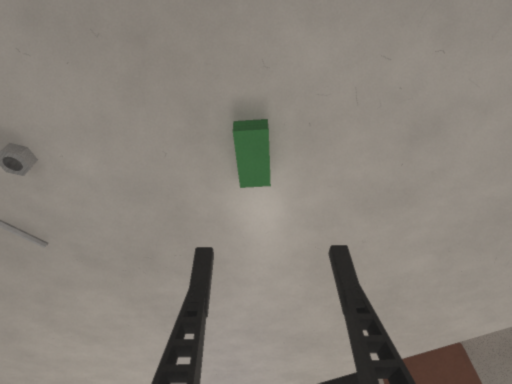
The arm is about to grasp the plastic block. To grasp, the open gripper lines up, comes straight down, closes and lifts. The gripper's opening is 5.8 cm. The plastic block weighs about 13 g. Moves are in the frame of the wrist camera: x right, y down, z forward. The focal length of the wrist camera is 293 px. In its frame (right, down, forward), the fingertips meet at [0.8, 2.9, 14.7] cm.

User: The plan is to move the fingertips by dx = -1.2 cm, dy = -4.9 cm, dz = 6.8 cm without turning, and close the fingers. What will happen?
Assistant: It's held firmly, and lifts cleanly.

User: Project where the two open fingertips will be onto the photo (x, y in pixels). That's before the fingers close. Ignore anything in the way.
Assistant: [210, 166] and [289, 165]

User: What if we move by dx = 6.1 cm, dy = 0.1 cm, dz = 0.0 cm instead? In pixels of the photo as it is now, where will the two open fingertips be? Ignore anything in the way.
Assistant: [334, 253] and [449, 251]

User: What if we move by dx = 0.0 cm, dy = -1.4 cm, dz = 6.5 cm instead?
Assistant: [226, 213] and [306, 212]

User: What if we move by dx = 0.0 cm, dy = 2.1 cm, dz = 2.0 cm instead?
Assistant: [218, 281] and [320, 279]

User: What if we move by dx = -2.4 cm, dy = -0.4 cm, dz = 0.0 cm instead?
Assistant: [166, 242] and [281, 241]
